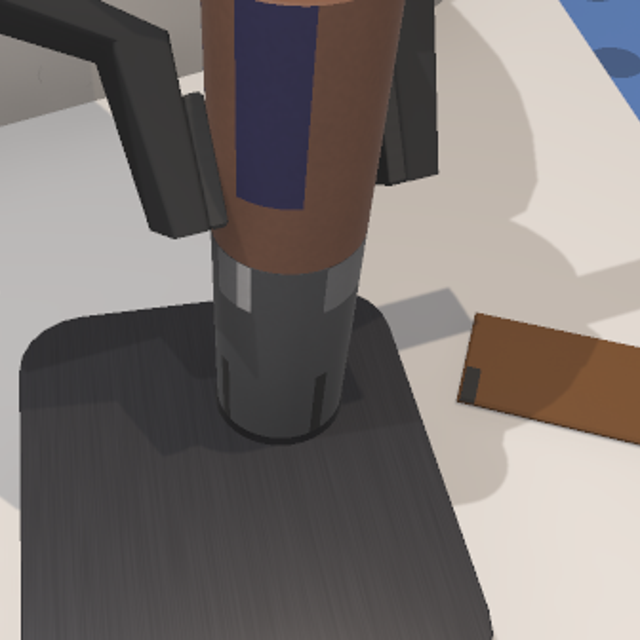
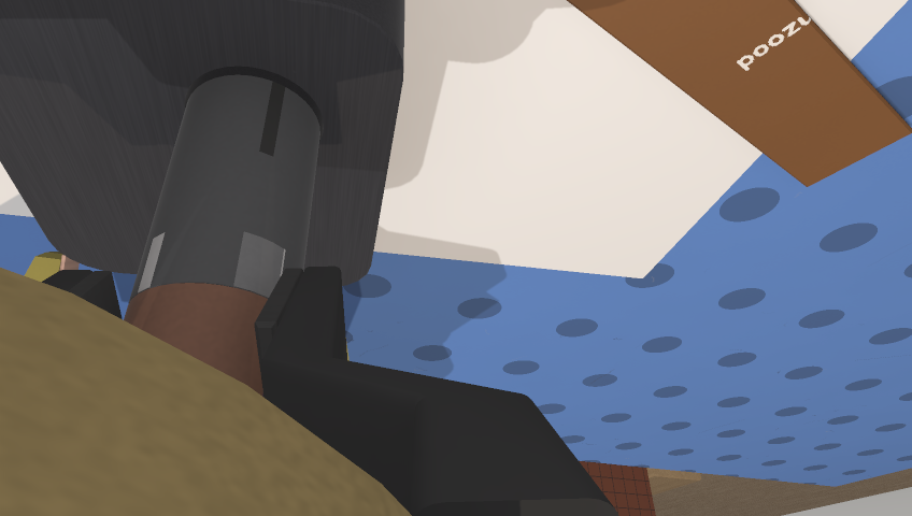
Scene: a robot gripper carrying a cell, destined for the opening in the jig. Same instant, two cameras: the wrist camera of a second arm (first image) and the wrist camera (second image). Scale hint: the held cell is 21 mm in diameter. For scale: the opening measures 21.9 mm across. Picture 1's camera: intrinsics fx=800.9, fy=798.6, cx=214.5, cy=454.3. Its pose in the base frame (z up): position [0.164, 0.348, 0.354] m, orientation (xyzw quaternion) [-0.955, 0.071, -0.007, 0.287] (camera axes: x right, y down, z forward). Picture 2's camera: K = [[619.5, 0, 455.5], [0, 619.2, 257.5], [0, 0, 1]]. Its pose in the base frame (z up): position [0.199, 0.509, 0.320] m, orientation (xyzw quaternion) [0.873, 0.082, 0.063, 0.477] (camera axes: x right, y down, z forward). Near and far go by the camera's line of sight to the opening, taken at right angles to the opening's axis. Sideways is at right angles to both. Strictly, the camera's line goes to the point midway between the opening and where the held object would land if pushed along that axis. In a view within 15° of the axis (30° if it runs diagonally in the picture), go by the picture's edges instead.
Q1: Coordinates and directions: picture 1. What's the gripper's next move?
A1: It's lined up and straight, so slide it straight in.
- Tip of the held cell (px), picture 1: (278, 389)
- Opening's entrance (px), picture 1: (278, 392)
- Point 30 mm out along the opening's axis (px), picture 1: (286, 262)
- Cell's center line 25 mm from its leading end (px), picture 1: (285, 282)
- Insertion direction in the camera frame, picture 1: [0.03, 0.55, 0.84]
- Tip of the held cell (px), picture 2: (255, 123)
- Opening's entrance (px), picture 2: (255, 119)
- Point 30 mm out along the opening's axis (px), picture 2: (225, 275)
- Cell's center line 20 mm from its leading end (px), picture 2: (235, 222)
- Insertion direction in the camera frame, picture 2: [-0.03, -0.84, 0.54]
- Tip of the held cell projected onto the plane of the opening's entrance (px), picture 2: (256, 119)
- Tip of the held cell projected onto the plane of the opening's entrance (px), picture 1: (278, 392)
